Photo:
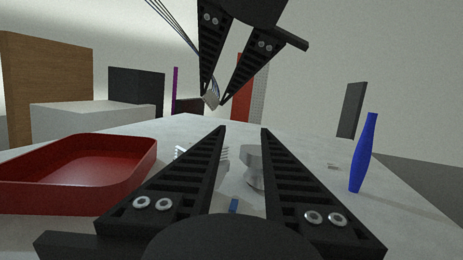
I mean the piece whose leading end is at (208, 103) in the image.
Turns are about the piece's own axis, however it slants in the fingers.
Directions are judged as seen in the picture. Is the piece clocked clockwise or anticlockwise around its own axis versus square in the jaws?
Clockwise
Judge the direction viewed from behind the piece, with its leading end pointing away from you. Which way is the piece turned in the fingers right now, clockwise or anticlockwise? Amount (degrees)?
29° anticlockwise
